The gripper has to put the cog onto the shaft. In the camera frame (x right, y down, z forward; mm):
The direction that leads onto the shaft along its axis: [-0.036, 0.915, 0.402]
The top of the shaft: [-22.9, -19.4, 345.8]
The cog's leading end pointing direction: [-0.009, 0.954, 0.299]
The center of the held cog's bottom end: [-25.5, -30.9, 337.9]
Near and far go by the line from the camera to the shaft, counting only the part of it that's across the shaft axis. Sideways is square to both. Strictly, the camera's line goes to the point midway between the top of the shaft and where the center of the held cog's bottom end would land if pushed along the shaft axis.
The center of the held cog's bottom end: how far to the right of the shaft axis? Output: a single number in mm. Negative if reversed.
-3.2
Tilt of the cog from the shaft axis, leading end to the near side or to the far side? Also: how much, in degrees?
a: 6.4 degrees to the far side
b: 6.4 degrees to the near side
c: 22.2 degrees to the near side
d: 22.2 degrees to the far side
b
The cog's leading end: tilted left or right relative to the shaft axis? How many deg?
Right, 1.1 degrees
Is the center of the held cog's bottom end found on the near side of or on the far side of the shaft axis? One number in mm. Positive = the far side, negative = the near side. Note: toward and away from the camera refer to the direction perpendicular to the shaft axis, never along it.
-2.4
